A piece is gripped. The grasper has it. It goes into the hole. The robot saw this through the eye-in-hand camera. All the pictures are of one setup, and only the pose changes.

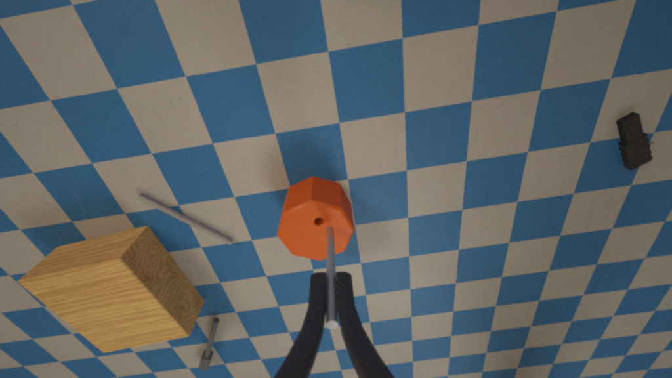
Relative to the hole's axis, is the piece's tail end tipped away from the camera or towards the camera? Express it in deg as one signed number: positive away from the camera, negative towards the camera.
-7.3
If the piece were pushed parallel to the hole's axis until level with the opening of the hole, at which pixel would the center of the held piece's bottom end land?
(329, 225)

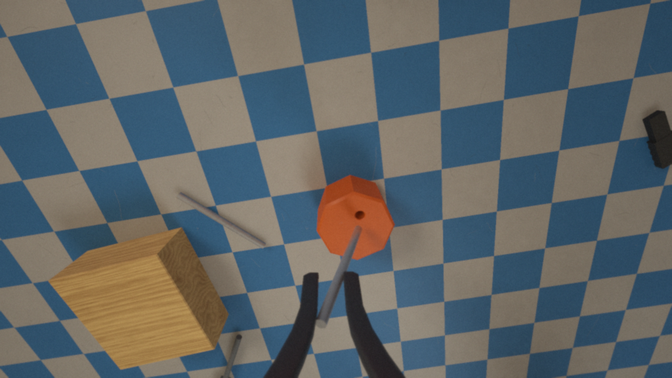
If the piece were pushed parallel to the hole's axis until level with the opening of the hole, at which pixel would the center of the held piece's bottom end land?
(357, 223)

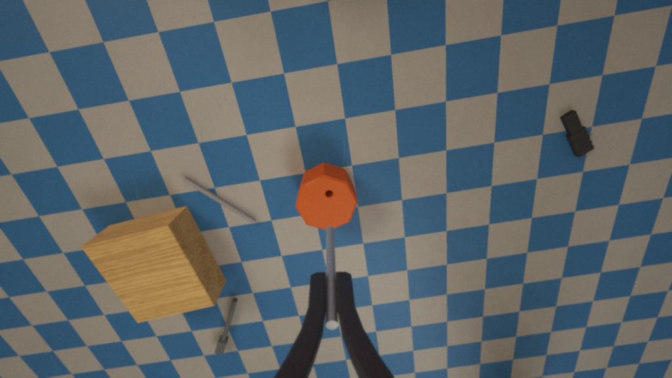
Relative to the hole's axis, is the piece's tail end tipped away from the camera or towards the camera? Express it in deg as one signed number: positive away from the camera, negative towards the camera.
0.0
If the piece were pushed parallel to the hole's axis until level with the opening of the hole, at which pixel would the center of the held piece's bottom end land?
(329, 194)

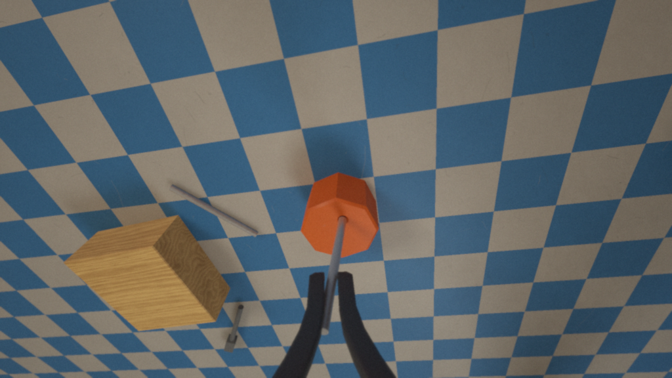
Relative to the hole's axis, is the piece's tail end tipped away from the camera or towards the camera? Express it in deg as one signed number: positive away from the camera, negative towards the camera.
0.5
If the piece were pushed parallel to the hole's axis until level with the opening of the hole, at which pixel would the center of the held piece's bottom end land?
(342, 216)

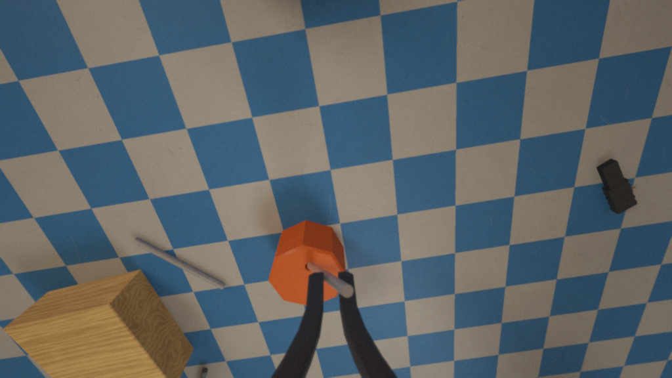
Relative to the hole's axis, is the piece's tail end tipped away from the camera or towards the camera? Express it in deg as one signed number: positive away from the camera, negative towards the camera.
-31.4
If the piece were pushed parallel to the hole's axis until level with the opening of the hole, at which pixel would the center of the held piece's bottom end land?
(310, 264)

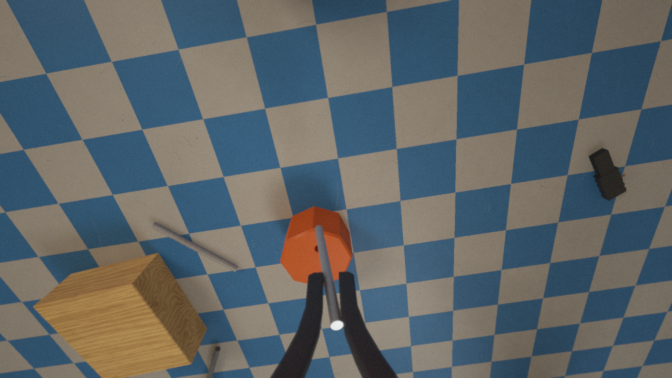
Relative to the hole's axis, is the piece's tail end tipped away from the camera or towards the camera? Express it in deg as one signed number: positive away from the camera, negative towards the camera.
-0.4
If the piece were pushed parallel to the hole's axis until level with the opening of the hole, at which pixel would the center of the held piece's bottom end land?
(319, 221)

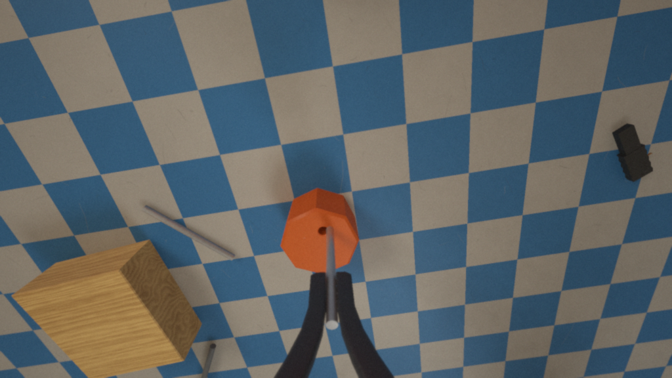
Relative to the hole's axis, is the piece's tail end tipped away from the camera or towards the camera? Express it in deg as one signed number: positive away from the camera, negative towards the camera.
0.0
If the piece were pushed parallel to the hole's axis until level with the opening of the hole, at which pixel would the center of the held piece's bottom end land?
(330, 229)

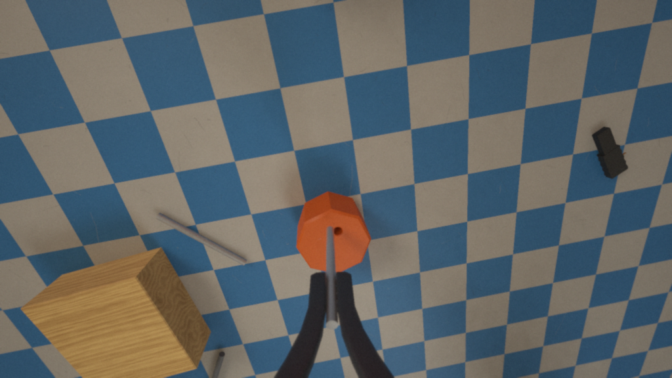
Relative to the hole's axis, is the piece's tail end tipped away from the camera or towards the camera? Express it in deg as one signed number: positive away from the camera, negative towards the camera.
1.6
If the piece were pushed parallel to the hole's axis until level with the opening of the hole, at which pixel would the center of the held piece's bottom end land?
(329, 223)
